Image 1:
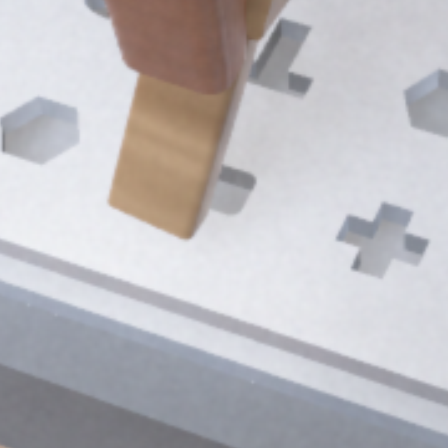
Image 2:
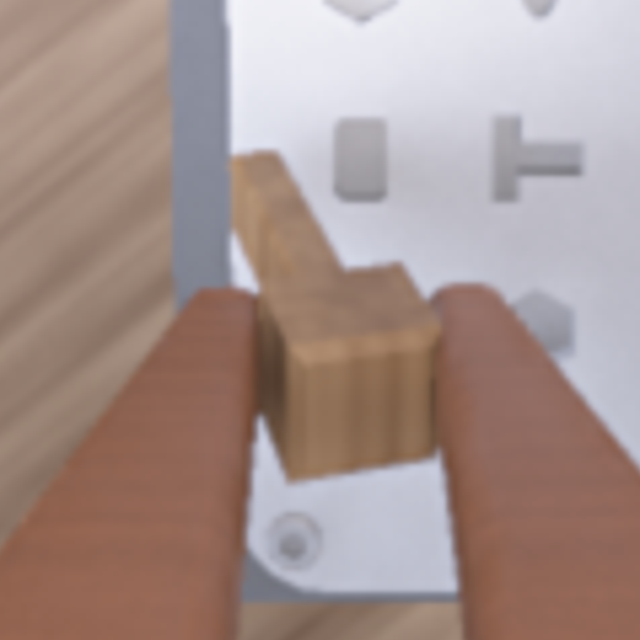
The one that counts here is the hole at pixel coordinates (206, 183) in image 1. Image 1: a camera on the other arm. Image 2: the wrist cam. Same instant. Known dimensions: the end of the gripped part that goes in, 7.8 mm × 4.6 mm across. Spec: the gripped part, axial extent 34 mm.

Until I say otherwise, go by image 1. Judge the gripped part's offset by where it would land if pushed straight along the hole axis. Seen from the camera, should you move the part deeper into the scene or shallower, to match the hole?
Deeper
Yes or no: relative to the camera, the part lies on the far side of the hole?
No
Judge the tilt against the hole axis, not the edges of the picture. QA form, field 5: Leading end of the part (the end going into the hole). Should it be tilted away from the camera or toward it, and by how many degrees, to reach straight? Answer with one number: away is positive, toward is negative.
8°
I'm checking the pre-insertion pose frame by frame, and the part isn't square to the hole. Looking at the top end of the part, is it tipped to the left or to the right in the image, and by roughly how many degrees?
To the right, about 17°
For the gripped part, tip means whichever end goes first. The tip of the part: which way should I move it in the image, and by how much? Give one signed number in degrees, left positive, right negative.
-17°
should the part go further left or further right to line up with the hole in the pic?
further right
